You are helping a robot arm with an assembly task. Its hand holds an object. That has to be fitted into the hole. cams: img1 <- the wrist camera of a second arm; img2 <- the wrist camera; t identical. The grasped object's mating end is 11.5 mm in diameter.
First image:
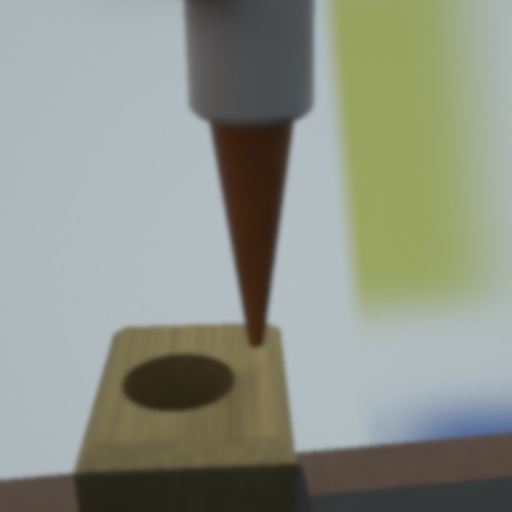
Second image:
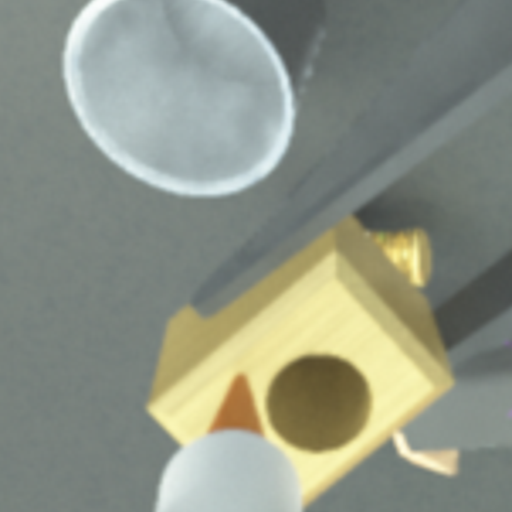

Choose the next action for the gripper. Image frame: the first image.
Move the object 11.3 mm left and 4.9 mm to the near side. Then slide it straight in.
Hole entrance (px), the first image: (179, 380)
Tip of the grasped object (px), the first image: (256, 344)
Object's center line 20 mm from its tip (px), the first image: (253, 215)
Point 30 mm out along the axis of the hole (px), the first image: (165, 176)
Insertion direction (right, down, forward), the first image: [0.00, 0.92, 0.40]
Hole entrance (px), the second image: (318, 403)
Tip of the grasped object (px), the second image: (240, 380)
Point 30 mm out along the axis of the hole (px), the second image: (325, 499)
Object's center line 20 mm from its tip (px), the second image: (235, 439)
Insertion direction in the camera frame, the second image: [-0.09, -0.27, 0.96]
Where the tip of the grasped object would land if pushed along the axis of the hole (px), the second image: (241, 373)
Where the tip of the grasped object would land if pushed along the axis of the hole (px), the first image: (256, 359)

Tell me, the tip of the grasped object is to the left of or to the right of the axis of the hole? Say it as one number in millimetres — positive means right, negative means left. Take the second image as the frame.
-11.3

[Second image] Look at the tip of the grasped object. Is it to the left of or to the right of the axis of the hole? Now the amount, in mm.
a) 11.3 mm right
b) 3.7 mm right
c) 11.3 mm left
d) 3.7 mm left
c
